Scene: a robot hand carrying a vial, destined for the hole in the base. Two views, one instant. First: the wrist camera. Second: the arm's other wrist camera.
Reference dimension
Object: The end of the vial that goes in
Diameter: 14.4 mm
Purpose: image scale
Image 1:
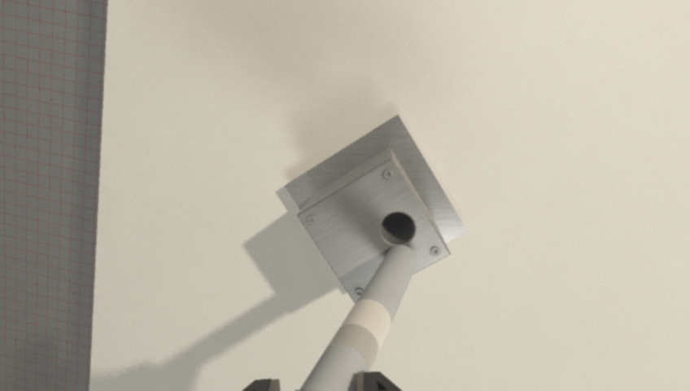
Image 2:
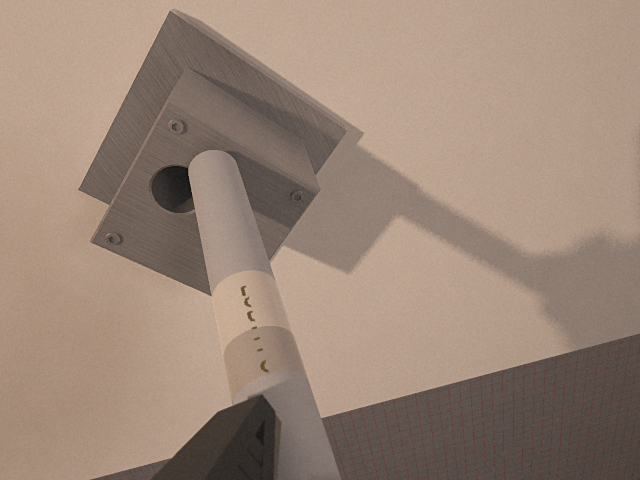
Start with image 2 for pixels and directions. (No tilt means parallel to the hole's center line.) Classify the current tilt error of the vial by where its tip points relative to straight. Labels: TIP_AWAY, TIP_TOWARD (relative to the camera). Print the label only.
TIP_TOWARD
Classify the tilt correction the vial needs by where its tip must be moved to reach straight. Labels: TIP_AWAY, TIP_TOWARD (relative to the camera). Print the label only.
TIP_AWAY
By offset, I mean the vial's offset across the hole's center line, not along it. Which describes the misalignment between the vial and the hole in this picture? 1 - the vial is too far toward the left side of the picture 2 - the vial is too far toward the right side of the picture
2
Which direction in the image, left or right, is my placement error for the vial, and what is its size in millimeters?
Right, 9 mm
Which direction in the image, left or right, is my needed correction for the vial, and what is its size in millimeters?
Left, 9 mm
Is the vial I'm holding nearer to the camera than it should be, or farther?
It's nearer than it should be.
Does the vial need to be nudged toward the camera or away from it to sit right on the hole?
Away from it
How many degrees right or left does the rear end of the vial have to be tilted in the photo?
13° left.
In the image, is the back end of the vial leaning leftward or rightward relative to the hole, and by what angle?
Rightward, 13°
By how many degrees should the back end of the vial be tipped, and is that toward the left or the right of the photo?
13°, toward the left.
